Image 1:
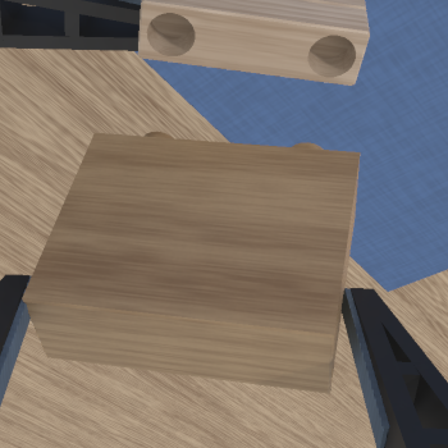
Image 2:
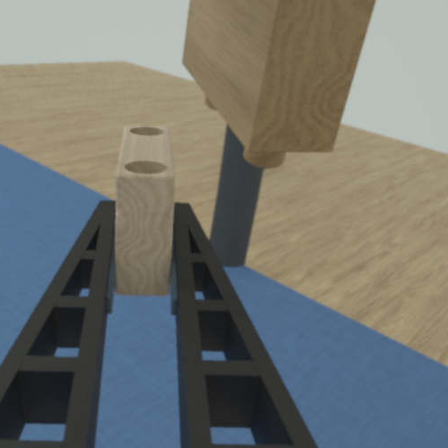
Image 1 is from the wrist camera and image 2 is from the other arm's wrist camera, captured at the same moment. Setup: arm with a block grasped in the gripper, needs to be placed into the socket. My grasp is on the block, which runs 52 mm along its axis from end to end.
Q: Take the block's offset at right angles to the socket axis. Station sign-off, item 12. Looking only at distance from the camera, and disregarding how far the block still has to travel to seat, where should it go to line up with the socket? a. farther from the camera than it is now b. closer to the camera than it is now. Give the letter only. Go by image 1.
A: b

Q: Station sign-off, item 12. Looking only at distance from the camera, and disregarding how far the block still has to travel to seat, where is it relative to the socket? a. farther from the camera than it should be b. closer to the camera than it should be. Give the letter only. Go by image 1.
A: a

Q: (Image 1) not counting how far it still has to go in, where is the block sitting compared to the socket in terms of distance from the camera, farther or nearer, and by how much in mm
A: farther, 22.1 mm

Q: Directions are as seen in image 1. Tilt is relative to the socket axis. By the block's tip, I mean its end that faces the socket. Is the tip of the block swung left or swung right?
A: It's swung right.

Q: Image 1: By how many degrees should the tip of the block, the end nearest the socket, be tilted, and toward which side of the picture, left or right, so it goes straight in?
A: 9° to the left

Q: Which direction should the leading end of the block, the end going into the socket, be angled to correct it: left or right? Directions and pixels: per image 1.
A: left

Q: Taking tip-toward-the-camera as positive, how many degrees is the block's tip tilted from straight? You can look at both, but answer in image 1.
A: 2 degrees

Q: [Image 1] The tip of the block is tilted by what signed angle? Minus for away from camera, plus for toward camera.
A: +2°

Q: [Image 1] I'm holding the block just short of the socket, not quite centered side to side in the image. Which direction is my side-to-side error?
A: Leftward.

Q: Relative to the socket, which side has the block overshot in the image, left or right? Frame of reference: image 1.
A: Left

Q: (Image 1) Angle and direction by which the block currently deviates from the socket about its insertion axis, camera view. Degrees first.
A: 12° counterclockwise

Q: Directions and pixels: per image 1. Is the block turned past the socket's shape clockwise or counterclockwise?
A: counterclockwise

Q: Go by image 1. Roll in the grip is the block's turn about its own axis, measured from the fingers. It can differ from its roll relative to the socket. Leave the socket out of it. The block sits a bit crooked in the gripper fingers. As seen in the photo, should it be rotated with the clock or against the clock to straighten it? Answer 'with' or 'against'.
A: with

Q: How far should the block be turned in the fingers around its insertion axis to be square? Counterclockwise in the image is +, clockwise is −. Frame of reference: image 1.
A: -7°
